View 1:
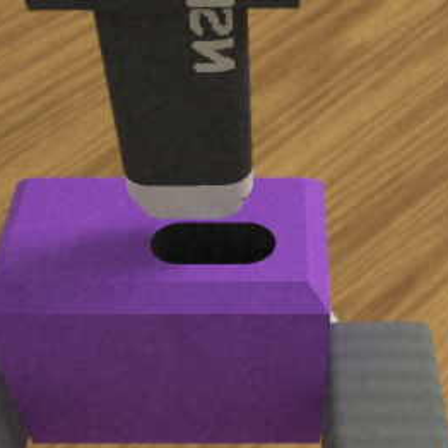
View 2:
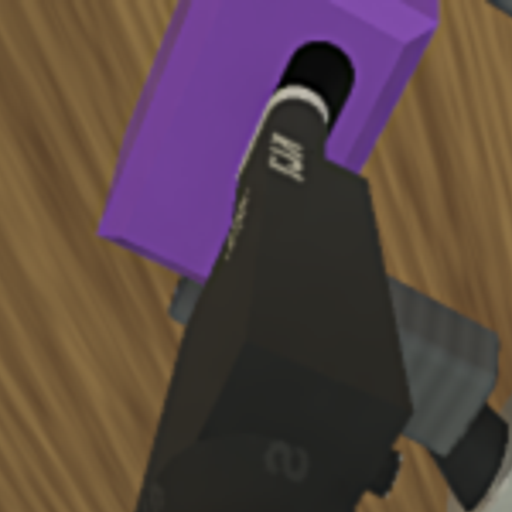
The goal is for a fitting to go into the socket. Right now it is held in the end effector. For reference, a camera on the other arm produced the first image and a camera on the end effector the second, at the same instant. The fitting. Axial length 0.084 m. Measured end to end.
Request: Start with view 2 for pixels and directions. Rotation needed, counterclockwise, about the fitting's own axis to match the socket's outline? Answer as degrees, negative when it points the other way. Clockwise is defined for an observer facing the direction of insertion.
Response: -1
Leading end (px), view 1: (192, 203)
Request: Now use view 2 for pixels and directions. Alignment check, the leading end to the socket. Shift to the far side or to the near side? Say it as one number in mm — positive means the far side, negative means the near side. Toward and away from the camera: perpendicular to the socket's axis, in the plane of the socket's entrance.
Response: -1.1
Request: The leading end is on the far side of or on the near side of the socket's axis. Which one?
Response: Far side
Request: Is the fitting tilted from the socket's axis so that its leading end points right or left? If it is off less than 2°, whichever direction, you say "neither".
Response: neither
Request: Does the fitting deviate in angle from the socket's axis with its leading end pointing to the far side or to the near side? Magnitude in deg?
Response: 0°
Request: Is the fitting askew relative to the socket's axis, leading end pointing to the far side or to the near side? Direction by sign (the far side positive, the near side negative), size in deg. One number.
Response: 0
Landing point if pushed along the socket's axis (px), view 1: (195, 234)
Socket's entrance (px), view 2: (305, 106)
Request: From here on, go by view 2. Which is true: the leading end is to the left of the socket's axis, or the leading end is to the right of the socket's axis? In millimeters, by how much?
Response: Left, 1.3 mm
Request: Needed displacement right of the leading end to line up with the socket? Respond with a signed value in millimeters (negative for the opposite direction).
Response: 1.3
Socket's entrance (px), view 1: (213, 242)
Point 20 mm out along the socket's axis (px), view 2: (289, 245)
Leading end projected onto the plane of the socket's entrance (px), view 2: (286, 117)
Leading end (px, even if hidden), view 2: (283, 137)
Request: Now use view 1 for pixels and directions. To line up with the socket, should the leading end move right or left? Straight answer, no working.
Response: Right
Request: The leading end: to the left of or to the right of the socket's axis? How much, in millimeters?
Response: Left, 1.3 mm
